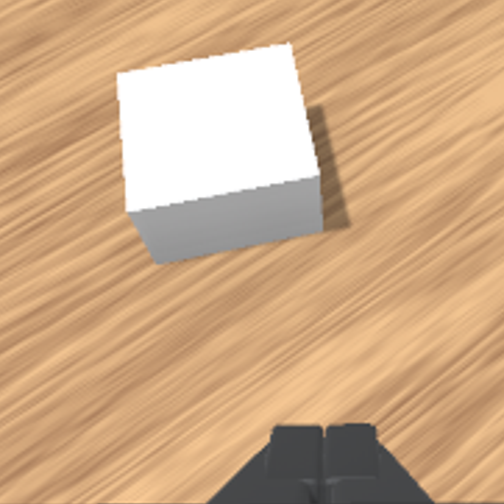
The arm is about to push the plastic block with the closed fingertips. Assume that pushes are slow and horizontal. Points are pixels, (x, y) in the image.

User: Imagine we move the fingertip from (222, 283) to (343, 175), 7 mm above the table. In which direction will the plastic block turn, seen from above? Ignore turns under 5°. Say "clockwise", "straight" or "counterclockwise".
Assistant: counterclockwise
